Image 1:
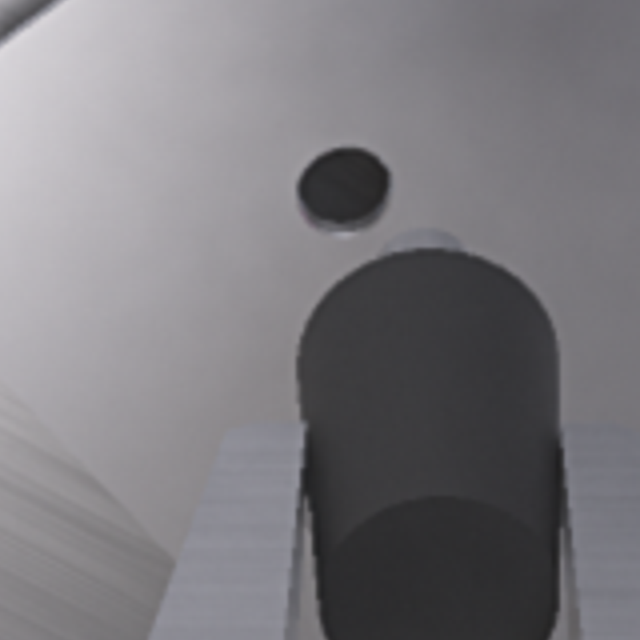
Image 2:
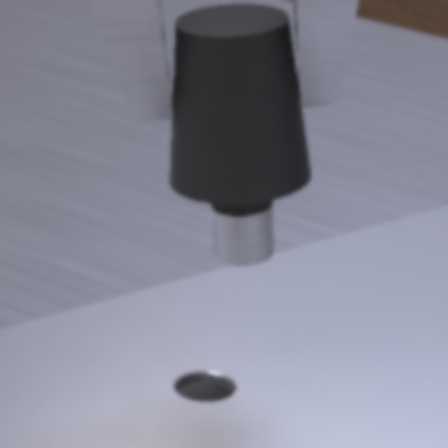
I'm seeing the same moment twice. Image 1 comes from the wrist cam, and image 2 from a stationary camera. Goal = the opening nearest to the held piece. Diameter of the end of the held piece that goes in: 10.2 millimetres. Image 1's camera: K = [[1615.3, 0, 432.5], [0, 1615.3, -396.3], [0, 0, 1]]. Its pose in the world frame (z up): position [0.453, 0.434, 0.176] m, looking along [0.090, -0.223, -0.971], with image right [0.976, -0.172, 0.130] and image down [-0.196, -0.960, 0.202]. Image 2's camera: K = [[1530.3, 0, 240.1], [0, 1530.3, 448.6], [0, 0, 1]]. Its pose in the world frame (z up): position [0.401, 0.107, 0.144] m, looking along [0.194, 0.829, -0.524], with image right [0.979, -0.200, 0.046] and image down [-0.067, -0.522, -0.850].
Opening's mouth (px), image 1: (345, 192)
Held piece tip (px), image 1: (423, 272)
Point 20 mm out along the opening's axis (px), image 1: (361, 304)
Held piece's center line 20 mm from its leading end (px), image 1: (430, 415)
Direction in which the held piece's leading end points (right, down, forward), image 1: [-0.03, -0.20, 0.98]
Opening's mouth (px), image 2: (205, 386)
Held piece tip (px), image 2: (244, 254)
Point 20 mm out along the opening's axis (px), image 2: (209, 281)
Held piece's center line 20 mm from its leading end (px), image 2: (238, 140)
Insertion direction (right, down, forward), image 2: [-0.05, 0.85, 0.52]
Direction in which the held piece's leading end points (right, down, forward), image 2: [0.05, 0.85, 0.52]
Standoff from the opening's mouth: 22.9 mm
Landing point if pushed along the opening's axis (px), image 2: (238, 373)
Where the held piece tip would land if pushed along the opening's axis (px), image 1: (398, 148)
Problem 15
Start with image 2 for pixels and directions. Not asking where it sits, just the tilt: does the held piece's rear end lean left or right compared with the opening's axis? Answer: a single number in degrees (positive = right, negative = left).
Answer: -5
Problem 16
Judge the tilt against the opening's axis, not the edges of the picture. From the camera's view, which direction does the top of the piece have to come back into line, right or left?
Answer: Right
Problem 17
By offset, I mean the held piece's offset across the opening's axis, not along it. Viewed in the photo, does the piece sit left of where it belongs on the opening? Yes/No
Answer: No
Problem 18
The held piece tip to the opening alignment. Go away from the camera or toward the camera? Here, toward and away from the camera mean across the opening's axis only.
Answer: Toward
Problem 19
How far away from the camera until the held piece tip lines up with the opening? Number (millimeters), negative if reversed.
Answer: -5.2
